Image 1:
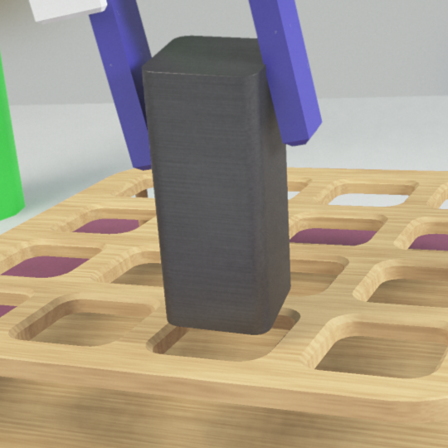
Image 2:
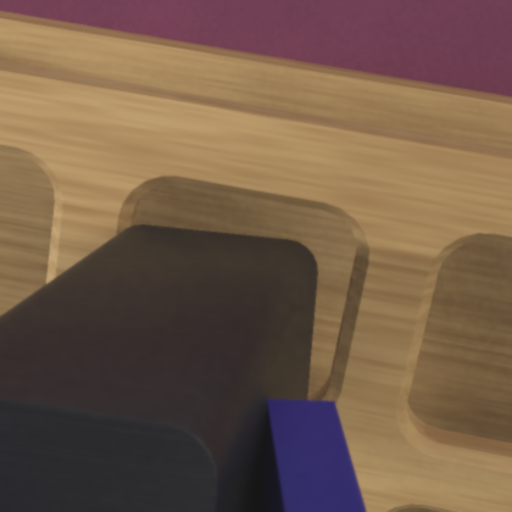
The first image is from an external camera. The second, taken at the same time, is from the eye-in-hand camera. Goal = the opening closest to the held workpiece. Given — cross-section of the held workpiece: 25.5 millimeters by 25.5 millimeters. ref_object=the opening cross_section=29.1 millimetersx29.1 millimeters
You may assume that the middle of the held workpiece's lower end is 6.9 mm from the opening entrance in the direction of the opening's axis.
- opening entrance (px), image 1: x=224, y=329
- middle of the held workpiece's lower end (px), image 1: x=230, y=302
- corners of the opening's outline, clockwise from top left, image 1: x=143, y=349, x=196, y=303, x=301, y=311, x=256, y=360
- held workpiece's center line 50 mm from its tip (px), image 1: x=217, y=107
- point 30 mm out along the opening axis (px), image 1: x=212, y=212
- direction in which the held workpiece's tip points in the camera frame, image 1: [0.04, 0.88, 0.47]
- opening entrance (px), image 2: x=230, y=305
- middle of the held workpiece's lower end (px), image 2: x=209, y=332
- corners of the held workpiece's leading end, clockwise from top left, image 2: x=114, y=221, x=320, y=242, x=303, y=443, x=105, y=415
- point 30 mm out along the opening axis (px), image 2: x=200, y=421
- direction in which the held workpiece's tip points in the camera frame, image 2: [0.23, -0.18, 0.96]
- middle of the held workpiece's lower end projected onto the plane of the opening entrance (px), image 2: x=215, y=309
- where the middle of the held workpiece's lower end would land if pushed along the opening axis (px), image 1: x=232, y=328

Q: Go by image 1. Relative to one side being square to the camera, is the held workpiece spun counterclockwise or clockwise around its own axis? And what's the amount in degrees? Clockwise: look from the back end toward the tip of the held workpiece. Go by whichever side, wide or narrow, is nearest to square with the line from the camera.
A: clockwise, 19.0°

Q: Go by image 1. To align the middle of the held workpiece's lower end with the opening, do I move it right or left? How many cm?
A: left, 0.21 cm

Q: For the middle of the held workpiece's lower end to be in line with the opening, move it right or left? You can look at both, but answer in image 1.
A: left

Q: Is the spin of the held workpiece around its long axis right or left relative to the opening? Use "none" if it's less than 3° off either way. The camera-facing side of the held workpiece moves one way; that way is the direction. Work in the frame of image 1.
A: right

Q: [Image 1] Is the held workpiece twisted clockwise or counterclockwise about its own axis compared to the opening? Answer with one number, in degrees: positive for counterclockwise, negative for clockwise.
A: 6.3

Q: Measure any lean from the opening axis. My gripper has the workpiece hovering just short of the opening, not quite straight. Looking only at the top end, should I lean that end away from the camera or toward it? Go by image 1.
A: Away from the camera.

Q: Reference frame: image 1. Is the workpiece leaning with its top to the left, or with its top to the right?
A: Top to the right

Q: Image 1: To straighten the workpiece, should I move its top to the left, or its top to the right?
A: Top to the left

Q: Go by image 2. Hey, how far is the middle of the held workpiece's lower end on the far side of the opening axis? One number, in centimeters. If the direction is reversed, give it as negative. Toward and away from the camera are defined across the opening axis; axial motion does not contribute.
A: 0.11

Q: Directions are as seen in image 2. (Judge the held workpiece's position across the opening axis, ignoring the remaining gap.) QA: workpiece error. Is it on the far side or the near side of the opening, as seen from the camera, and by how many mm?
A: Far side, 1.1 mm
